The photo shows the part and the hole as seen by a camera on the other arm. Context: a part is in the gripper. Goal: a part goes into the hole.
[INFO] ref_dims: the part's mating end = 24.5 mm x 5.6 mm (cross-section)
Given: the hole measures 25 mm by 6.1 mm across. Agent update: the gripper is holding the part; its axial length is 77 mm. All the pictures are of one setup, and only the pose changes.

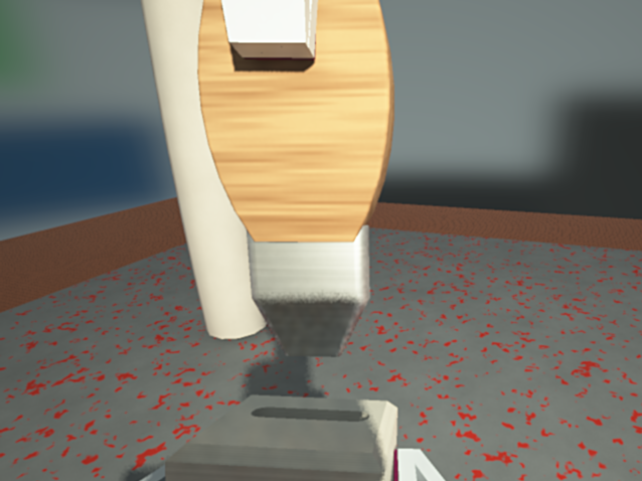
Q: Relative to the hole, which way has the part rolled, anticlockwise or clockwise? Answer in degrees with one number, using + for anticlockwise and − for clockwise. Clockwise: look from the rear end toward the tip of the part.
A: 0
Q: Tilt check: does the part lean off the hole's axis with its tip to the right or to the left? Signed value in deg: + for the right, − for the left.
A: 3
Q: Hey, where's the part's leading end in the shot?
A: (313, 354)
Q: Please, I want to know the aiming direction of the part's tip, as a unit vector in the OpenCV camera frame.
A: [0.00, 0.98, 0.21]

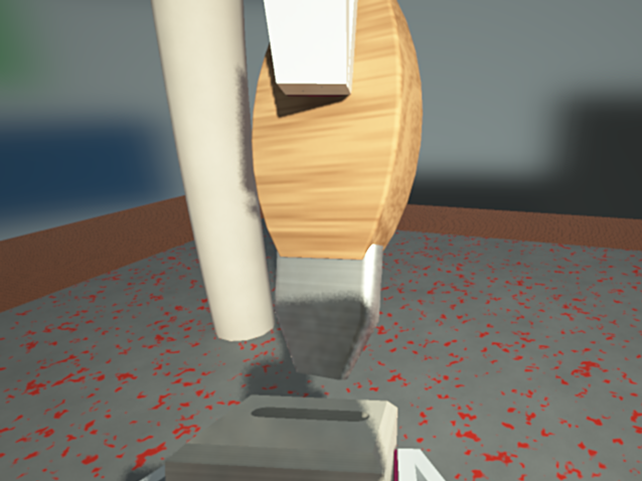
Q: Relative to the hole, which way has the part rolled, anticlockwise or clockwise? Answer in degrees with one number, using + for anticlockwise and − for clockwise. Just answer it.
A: -22
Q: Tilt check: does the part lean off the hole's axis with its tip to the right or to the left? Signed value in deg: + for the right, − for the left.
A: -2
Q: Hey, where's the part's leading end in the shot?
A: (321, 374)
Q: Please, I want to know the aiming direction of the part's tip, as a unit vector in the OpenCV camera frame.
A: [-0.06, 1.00, 0.04]

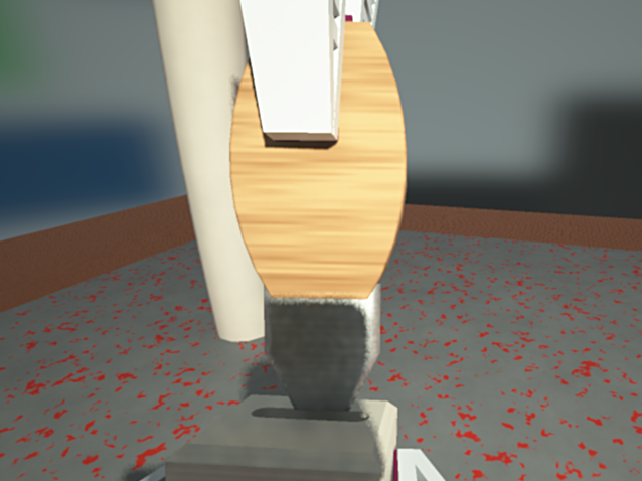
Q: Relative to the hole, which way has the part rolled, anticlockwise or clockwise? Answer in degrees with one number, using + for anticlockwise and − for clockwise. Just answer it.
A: 2
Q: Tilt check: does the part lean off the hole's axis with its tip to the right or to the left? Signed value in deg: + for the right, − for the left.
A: 1
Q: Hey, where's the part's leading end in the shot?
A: (322, 408)
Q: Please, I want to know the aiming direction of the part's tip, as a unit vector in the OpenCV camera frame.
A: [-0.02, 1.00, 0.09]

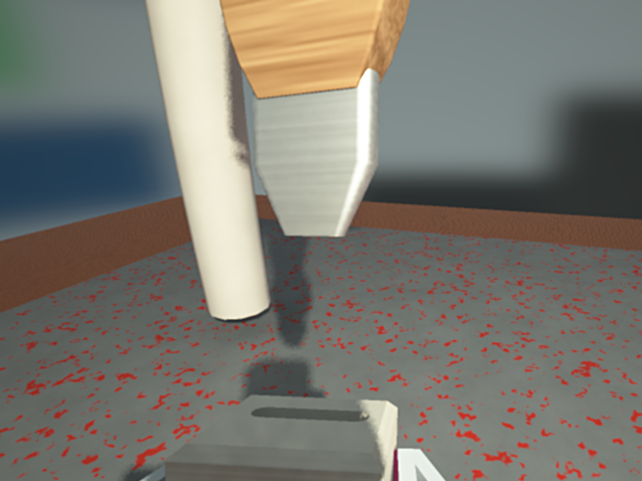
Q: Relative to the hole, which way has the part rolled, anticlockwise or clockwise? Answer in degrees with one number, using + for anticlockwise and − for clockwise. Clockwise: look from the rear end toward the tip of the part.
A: -17
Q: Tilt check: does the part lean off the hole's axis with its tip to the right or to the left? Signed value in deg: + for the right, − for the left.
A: 1
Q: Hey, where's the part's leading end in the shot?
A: (314, 236)
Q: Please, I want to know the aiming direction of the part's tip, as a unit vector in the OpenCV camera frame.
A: [-0.03, 0.99, 0.13]
